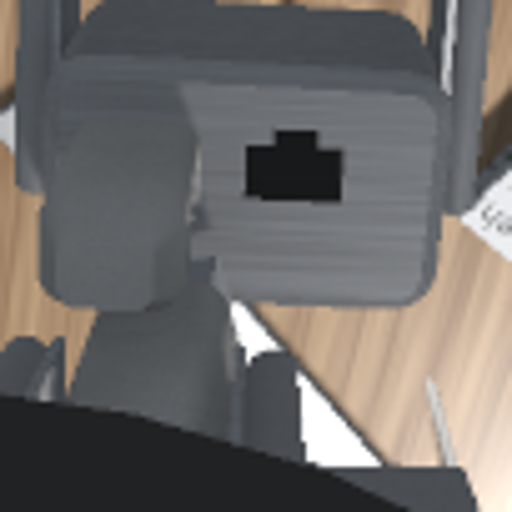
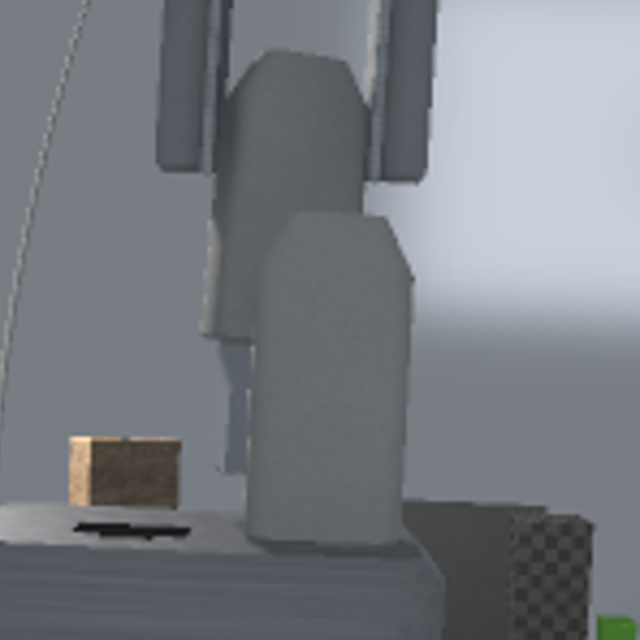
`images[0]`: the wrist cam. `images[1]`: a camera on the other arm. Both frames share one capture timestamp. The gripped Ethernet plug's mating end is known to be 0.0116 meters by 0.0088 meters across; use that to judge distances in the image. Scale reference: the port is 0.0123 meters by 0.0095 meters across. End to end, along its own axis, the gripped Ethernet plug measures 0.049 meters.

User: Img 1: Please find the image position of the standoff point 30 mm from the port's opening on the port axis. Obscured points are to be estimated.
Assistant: (298, 270)
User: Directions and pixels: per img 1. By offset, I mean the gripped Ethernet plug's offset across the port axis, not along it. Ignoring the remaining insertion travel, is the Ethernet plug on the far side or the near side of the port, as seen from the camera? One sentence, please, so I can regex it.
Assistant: It is on the far side.
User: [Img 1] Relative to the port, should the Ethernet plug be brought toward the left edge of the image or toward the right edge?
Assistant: It should be brought toward the right edge.
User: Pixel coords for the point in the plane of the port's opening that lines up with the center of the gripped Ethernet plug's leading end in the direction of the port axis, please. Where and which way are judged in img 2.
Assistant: (262, 516)
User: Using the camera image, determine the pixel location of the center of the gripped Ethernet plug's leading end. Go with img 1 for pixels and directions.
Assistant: (180, 287)
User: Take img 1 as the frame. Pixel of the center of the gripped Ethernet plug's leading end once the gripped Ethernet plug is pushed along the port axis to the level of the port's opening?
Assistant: (183, 270)
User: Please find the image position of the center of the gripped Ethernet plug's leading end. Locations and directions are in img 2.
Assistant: (264, 471)
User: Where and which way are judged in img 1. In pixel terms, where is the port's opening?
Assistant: (294, 174)
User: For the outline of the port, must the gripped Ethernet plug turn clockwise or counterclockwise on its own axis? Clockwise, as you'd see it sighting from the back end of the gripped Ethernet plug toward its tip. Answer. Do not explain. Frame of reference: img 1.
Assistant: clockwise
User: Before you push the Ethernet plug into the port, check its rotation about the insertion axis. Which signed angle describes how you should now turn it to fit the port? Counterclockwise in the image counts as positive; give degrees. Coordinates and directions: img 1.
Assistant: -18°
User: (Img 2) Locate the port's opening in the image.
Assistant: (131, 529)
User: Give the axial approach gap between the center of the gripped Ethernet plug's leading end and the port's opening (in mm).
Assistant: 5.3
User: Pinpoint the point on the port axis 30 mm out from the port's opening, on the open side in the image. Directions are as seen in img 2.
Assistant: (143, 245)
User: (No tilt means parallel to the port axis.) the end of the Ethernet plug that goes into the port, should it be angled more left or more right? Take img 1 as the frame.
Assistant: left
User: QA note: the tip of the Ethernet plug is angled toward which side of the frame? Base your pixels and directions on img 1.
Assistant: Right
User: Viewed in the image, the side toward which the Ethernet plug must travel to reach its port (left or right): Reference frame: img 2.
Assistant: Left
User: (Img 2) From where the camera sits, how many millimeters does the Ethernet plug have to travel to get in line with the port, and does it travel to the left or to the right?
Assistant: 14.6 mm, to the left
